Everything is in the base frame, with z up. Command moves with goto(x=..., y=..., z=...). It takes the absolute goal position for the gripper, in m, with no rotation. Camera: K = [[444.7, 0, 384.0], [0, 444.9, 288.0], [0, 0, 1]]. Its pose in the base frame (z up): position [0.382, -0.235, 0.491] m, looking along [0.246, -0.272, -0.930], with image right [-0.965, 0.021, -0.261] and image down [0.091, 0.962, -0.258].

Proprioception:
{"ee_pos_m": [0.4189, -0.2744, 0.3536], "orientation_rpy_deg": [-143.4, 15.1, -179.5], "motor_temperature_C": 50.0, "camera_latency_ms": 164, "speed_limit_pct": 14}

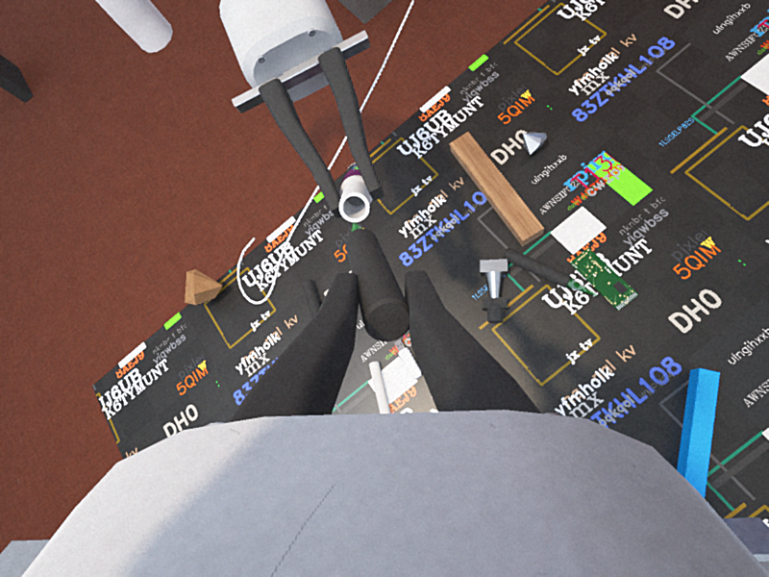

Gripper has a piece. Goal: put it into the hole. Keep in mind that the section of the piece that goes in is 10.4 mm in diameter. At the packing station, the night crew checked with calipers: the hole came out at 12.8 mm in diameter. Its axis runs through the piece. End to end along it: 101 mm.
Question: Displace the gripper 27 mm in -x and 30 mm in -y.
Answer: goto(x=0.3919, y=-0.3044, z=0.3536)
